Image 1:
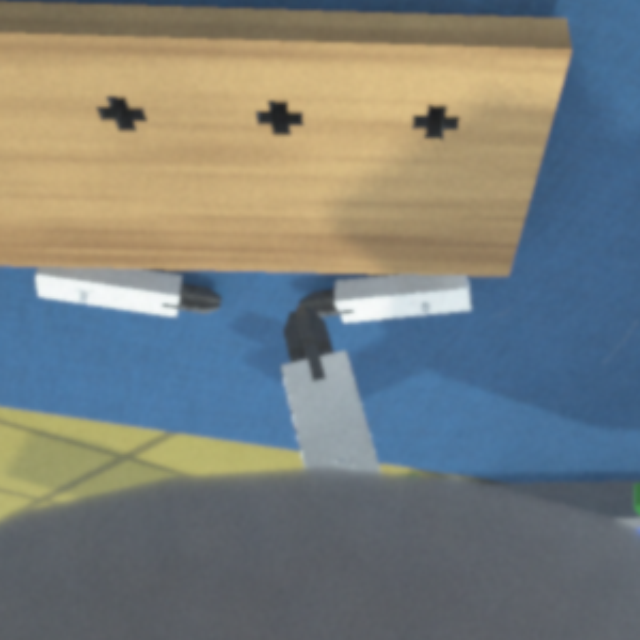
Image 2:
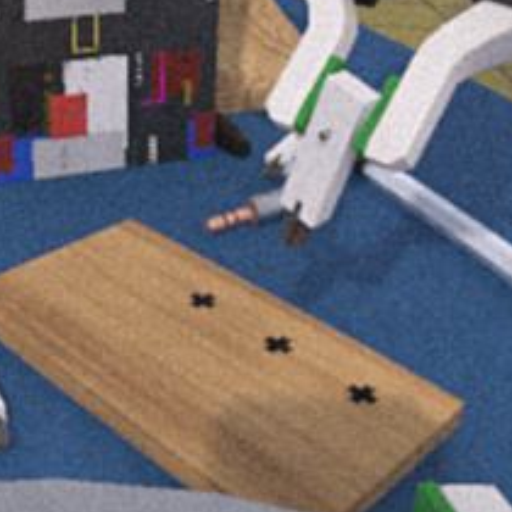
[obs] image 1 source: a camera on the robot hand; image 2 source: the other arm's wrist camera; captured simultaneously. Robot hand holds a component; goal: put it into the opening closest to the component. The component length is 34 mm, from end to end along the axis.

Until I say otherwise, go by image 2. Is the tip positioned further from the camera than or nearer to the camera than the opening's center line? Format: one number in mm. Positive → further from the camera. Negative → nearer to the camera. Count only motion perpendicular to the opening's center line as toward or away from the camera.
-7
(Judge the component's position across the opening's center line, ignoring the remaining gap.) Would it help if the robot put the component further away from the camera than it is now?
Yes
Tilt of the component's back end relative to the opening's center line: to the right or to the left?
Right
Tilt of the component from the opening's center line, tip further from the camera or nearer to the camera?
Further
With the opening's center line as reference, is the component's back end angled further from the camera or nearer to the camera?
Nearer
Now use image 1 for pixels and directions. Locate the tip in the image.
(300, 311)
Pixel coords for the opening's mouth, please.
(279, 118)
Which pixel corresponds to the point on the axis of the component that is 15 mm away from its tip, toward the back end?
(327, 417)
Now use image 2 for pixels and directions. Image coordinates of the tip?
(289, 244)
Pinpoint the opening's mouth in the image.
(277, 344)
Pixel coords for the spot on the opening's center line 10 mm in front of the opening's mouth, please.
(282, 304)
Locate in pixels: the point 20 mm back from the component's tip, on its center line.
(325, 157)
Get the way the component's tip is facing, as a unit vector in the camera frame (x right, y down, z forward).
[-0.19, 0.68, 0.71]
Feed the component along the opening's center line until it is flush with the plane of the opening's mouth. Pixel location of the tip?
(275, 365)
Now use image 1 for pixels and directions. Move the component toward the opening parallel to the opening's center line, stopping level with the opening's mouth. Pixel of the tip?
(312, 148)
